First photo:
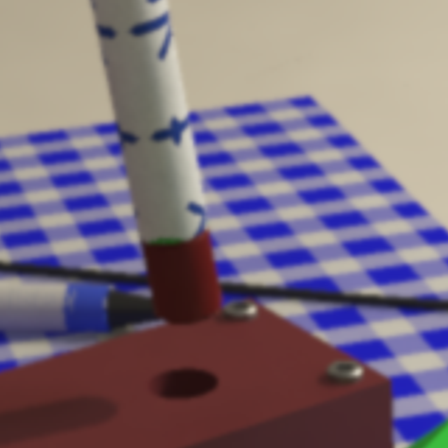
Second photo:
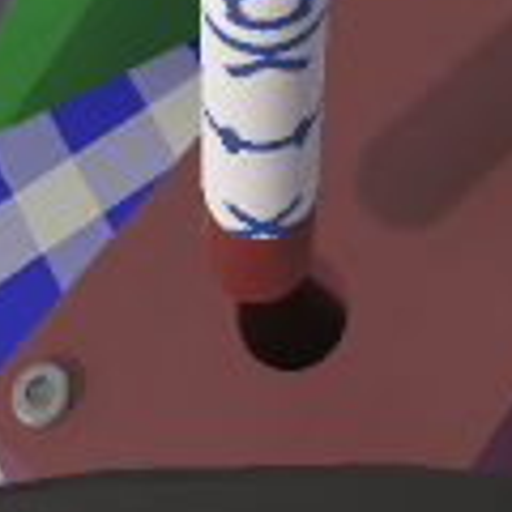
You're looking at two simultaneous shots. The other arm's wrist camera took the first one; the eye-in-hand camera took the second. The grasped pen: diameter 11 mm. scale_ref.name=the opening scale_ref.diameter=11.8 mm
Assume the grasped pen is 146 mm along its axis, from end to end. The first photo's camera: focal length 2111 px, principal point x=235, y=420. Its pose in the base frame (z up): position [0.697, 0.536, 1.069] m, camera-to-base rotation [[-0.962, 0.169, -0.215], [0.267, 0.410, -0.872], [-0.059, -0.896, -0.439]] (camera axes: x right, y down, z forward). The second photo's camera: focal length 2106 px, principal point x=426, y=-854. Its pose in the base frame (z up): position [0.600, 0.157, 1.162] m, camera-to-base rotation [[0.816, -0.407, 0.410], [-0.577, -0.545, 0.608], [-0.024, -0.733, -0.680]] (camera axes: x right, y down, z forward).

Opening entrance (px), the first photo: x=182, y=383
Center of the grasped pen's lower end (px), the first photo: x=189, y=312
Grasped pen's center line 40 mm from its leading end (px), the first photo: x=143, y=75
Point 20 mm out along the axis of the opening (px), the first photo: x=174, y=269
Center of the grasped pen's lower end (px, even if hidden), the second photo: x=258, y=250
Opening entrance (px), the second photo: x=292, y=309
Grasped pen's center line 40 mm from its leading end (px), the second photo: x=263, y=42
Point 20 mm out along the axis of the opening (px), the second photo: x=279, y=236
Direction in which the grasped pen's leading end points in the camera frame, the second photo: [-0.06, 0.78, 0.62]
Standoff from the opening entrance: 13.4 mm
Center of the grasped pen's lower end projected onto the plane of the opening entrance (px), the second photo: x=268, y=298
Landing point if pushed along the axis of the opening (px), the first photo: x=195, y=387
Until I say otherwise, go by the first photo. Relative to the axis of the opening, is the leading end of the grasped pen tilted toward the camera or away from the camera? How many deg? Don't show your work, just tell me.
Away, 2°
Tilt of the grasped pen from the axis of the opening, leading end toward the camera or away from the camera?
Away
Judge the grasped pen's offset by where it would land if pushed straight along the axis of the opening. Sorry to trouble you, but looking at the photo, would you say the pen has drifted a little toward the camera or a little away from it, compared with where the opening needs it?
toward
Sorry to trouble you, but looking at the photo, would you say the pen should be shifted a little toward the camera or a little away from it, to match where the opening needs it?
away
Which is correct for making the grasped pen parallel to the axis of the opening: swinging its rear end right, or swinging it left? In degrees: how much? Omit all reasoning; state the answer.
Right, 6°
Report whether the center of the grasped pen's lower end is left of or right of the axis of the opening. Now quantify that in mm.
Right, 1.9 mm
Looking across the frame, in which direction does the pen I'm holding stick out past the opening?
To the right.
